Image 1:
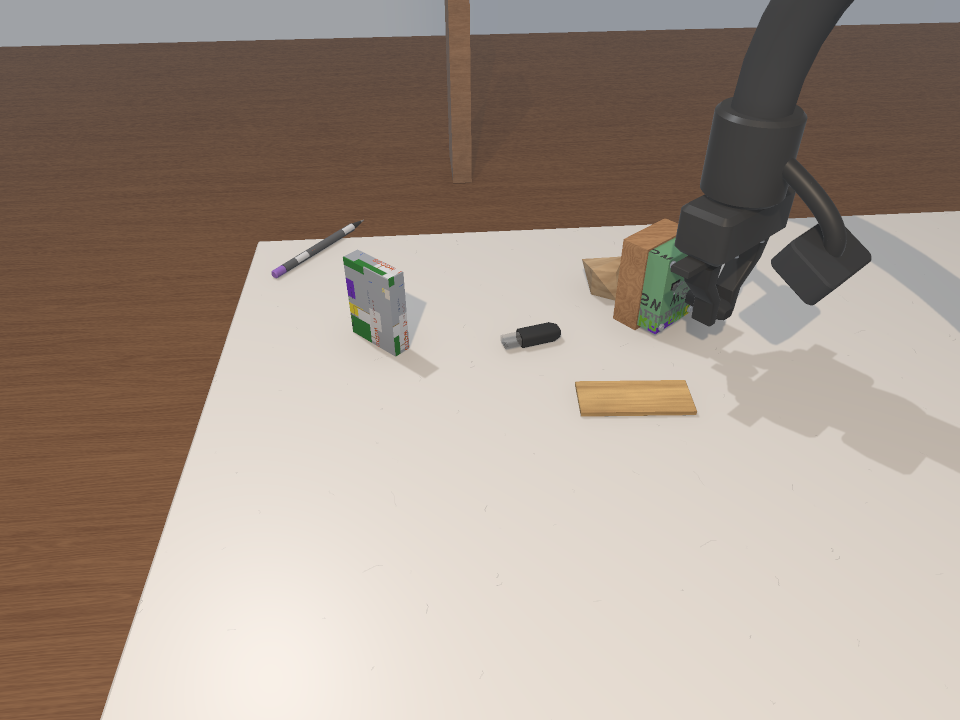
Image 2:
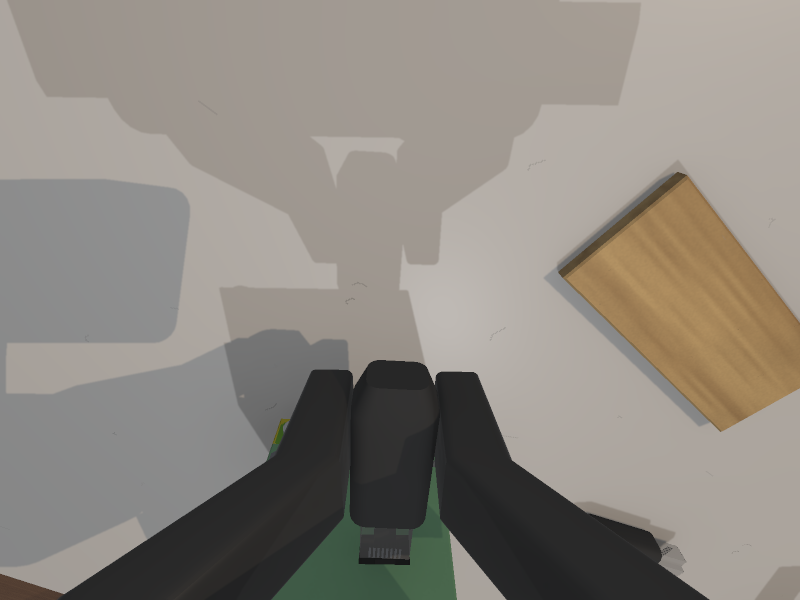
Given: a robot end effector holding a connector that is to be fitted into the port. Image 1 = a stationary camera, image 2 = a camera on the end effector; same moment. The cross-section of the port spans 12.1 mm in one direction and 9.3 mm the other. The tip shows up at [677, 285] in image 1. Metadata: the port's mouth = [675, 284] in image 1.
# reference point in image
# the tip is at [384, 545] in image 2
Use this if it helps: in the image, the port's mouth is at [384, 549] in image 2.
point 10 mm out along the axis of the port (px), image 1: [685, 289]
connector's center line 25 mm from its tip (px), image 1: [701, 299]
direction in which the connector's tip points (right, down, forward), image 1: [-0.63, -0.50, 0.59]
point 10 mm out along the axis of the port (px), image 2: [384, 524]
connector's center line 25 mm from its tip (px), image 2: [390, 472]
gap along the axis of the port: 1.6 mm
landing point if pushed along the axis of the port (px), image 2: [384, 548]
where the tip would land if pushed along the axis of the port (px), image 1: [675, 284]
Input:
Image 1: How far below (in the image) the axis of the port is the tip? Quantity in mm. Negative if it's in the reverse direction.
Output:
0.1
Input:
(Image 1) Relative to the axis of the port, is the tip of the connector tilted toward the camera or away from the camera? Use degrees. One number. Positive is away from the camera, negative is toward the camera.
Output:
1
